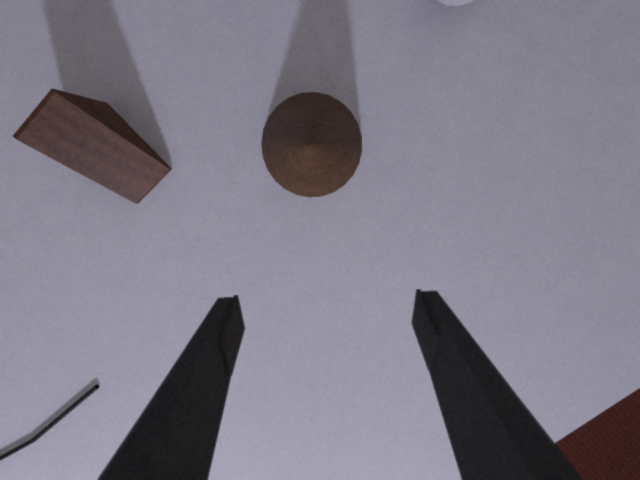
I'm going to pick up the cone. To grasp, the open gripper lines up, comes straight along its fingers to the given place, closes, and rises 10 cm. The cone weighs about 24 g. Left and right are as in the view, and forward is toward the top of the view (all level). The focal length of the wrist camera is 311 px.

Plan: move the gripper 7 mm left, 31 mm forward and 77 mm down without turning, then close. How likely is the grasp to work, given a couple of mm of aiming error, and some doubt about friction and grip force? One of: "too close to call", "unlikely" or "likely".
unlikely

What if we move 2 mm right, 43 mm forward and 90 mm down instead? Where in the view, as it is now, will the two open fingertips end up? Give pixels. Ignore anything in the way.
(282, 155) and (373, 151)

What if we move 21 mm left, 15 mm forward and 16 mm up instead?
(125, 286) and (343, 279)

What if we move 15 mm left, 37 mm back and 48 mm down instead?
(241, 334) and (345, 331)

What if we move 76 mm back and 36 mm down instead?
(272, 425) and (378, 423)

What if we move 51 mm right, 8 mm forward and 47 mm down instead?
(389, 241) and (504, 237)

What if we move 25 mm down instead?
(259, 278) and (393, 273)

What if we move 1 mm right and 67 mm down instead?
(278, 246) and (376, 243)

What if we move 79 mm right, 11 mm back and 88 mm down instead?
(423, 256) and (509, 253)
